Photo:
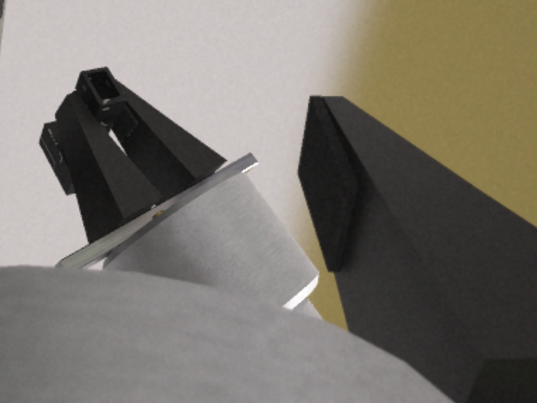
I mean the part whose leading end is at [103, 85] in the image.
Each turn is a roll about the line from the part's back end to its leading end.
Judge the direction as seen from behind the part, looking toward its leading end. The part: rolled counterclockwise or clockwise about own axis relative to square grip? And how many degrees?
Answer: 12 degrees counterclockwise
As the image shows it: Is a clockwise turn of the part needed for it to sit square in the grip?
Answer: no
